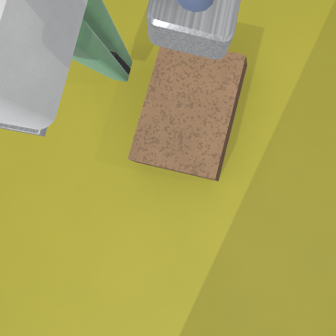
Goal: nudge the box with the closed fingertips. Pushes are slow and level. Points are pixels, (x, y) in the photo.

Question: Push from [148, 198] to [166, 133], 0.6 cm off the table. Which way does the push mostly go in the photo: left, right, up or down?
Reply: up

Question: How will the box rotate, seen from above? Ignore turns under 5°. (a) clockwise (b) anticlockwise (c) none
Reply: a
